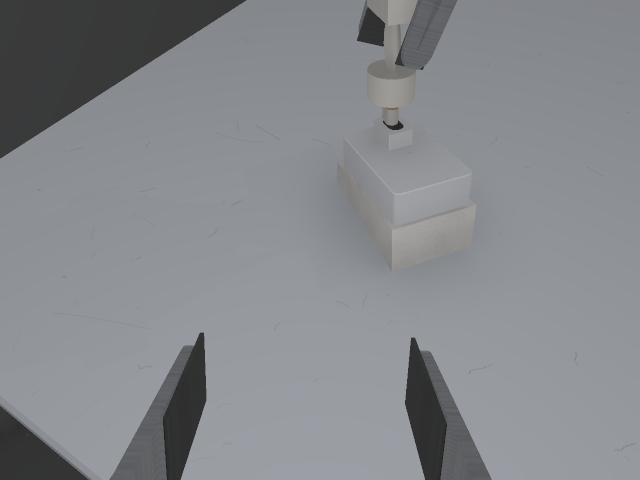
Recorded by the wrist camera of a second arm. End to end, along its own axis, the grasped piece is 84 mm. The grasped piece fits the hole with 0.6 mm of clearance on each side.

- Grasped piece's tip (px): (390, 120)
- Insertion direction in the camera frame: [0.05, 0.76, 0.65]
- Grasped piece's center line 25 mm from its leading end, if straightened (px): (391, 70)
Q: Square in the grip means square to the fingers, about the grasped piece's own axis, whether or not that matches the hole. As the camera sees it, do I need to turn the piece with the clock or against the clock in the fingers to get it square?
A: against
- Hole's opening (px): (393, 123)
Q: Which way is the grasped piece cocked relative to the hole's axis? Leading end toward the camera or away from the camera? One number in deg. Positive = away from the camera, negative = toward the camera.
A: 0
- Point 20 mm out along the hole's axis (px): (394, 85)
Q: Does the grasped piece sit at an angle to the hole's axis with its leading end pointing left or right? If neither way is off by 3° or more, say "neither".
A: neither
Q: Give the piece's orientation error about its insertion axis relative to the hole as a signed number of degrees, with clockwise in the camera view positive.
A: 8°
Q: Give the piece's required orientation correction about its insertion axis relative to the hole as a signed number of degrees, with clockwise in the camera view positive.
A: -8°
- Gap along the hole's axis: 0.0023 m
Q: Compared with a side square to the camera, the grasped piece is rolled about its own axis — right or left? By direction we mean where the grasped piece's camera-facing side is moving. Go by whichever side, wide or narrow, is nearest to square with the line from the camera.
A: Right
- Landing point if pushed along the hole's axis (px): (389, 124)
